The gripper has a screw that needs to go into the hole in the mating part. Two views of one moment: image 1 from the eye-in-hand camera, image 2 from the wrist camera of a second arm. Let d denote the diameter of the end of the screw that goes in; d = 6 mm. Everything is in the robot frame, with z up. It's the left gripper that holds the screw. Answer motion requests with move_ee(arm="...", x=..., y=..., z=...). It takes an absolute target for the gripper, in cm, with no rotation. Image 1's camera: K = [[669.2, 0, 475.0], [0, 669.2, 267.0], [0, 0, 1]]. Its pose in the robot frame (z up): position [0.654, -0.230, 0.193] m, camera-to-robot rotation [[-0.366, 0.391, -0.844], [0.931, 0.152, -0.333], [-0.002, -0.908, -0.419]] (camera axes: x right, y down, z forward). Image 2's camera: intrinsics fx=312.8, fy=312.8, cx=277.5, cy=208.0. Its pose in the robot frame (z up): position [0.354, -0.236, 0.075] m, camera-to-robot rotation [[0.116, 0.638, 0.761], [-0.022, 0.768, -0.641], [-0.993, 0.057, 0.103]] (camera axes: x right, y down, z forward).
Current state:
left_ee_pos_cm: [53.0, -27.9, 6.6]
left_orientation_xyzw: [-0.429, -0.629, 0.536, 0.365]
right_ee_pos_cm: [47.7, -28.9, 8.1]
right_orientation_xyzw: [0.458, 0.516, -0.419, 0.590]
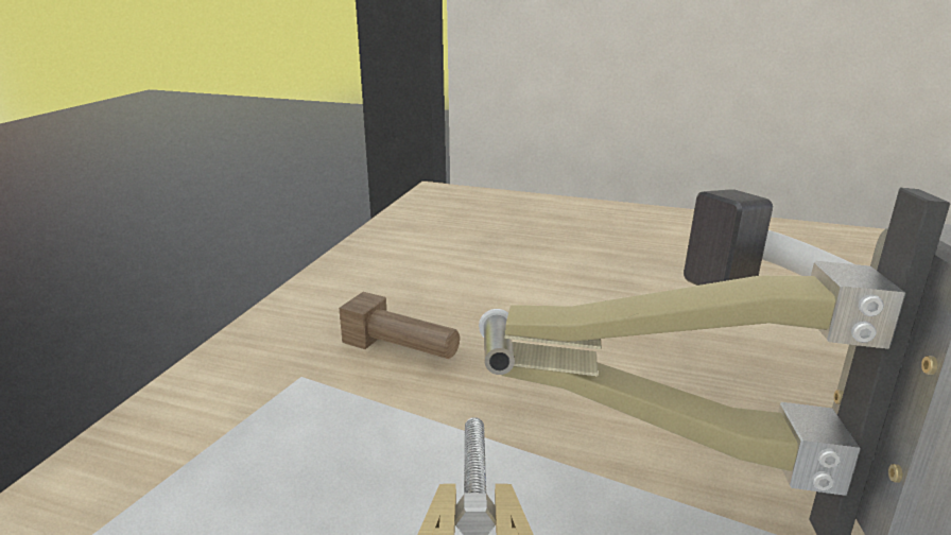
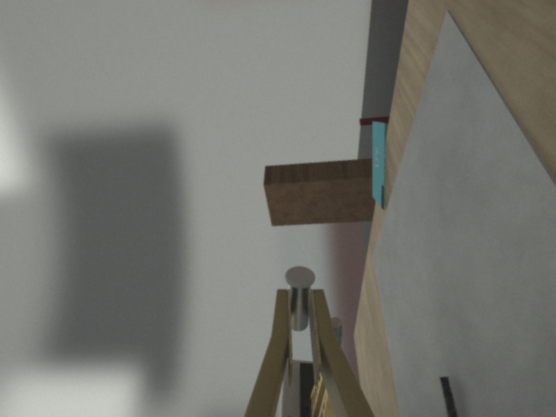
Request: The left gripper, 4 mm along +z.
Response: move_ee(arm="left", x=53.0, y=-27.9, z=7.0)
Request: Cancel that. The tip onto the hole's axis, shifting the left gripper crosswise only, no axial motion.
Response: move_ee(arm="left", x=52.6, y=-27.3, z=8.4)
